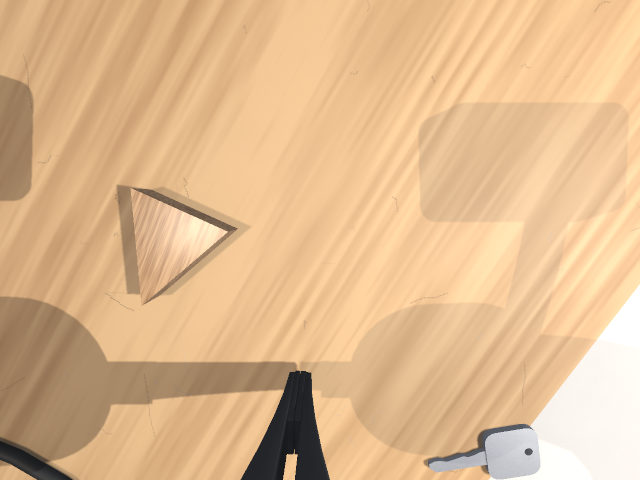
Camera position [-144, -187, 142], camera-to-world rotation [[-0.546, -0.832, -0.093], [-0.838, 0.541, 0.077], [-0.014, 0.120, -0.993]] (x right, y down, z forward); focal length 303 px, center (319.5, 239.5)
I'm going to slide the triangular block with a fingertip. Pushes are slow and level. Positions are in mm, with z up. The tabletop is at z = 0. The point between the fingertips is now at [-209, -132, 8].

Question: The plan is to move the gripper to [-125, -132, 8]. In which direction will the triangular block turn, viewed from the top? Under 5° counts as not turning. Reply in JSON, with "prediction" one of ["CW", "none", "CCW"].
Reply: {"prediction": "CCW"}

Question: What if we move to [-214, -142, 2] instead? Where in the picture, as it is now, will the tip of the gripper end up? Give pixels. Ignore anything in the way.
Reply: [325, 374]

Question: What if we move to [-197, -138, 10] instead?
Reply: [297, 358]
